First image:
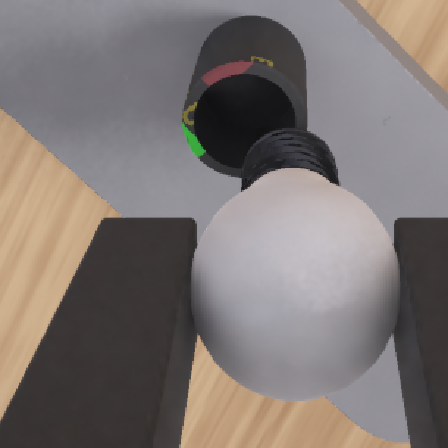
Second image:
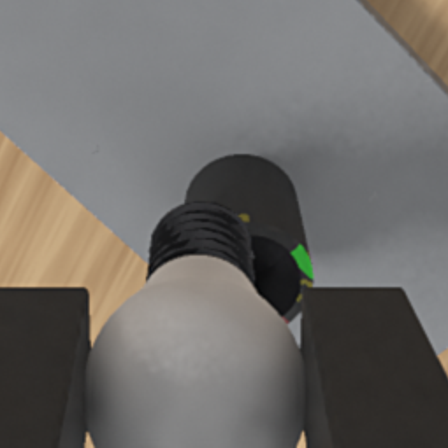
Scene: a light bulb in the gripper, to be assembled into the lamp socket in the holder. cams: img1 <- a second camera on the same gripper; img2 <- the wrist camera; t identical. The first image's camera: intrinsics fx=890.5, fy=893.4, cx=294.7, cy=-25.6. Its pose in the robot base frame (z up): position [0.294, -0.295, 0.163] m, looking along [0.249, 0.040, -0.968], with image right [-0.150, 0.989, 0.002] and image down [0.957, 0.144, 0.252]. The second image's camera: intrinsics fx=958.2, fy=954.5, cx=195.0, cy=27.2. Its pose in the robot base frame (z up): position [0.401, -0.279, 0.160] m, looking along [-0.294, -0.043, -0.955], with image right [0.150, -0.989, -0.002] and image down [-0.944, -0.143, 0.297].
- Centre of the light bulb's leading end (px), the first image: [289, 170]
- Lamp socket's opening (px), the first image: [244, 122]
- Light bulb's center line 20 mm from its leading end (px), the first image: [293, 256]
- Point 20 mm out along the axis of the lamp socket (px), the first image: [234, 203]
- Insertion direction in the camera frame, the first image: [0.00, -0.25, 0.97]
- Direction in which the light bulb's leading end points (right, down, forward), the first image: [-0.03, -0.23, 0.97]
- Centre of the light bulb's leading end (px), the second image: [201, 243]
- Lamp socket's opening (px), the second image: [248, 282]
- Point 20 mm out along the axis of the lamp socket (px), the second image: [258, 393]
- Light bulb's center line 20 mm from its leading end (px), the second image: [196, 354]
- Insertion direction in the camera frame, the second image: [0.00, -0.30, 0.95]
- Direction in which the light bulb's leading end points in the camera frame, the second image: [0.03, -0.32, 0.95]
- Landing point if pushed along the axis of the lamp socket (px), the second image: [201, 238]
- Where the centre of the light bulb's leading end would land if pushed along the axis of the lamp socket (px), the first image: [289, 165]
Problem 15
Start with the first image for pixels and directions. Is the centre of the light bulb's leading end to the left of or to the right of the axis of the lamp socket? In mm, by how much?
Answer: Right, 5.9 mm
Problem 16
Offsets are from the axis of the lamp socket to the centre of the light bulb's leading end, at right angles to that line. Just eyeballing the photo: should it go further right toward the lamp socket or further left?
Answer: It should go further left.
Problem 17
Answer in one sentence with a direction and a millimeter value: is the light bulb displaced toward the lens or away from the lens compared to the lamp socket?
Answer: It is displaced 5.5 mm away from the lens.
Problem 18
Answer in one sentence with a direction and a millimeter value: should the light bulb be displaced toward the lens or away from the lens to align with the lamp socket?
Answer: It should be displaced 5.5 mm toward the lens.
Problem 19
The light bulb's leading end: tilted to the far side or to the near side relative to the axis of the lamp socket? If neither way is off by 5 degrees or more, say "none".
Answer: none
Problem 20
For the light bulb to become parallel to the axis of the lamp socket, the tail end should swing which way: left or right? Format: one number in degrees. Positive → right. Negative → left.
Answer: -1
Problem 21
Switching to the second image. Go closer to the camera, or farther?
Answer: Farther.
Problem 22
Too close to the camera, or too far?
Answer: Too close.
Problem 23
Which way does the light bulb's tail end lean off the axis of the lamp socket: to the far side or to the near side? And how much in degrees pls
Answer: Far side, 1 degree
